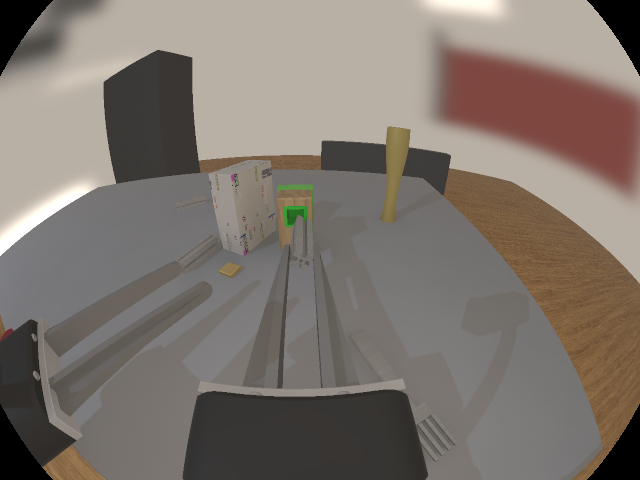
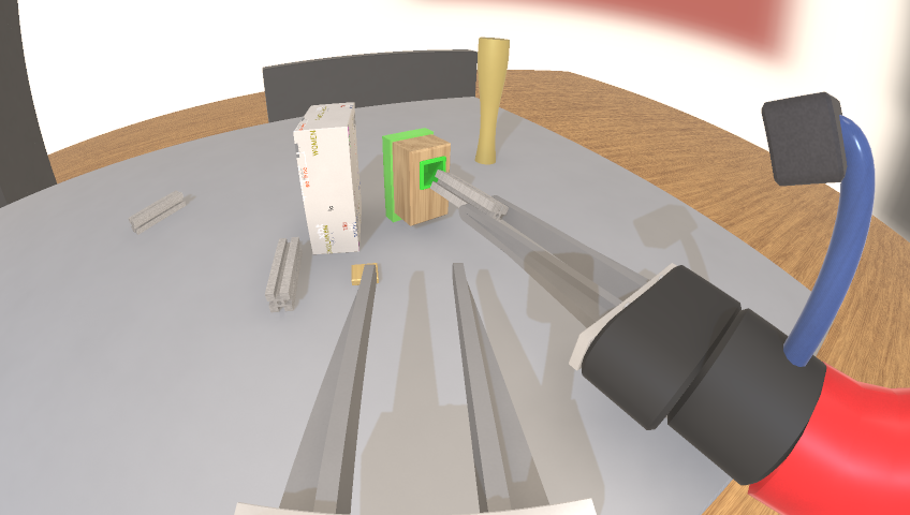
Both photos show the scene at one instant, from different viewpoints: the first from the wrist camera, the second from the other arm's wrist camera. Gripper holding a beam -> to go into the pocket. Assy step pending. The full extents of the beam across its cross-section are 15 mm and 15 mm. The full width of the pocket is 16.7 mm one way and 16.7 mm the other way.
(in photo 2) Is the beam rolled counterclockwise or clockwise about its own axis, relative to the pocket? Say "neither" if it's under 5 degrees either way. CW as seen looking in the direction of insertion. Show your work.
Across its tip, its midline runs from (437, 190) to (445, 171)
Matched to the pocket, that would run from (441, 190) to (441, 171)
So it's rolled about 26° clockwise
Final answer: Clockwise

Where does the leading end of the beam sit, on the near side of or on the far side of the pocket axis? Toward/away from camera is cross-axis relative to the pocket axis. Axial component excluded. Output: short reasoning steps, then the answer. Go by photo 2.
Photo 2: tip at (441, 180), pocket at (433, 173)
Photo 1: tip at (301, 223), pocket at (295, 217)
Let g be the gap along the axis, d the offset away from photo 2's camera, and s the offset downward in photo 2
s ≈ 1.7 mm
In photo 2 it looks 7.8 mm out along the axis: 0.65 g + 0.76 d = 7.8
In photo 1 it looks 6.9 mm across the axis (right is positive): 0.86 d - 0.52 s = 6.9
Solving: g = 1.4 mm, d = 9.1 mm
Final answer: Far side

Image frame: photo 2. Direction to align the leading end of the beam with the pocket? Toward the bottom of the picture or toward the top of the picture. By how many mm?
1.7 mm up

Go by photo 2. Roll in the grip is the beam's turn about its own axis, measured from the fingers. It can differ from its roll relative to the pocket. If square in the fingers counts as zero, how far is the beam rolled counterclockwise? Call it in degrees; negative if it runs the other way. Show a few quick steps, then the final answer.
Across its tip, its midline runs from (437, 190) to (445, 171)
Square in the fingers, that would run from (441, 190) to (441, 171)
So it's rolled about 26° clockwise
Final answer: -26

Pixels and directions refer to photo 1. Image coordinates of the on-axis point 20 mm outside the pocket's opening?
(294, 226)

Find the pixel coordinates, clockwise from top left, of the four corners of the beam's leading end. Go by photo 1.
(298, 214), (312, 220), (305, 232), (292, 227)

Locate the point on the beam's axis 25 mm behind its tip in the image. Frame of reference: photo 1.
(301, 236)

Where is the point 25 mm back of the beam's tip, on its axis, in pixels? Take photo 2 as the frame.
(462, 193)

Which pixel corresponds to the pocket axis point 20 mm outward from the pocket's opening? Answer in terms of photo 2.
(449, 183)

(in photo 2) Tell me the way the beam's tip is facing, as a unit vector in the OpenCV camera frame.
[-0.58, -0.49, 0.65]

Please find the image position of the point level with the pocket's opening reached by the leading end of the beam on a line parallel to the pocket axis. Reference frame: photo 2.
(440, 180)

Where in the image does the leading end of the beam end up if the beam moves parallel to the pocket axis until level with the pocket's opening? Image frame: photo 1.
(302, 223)
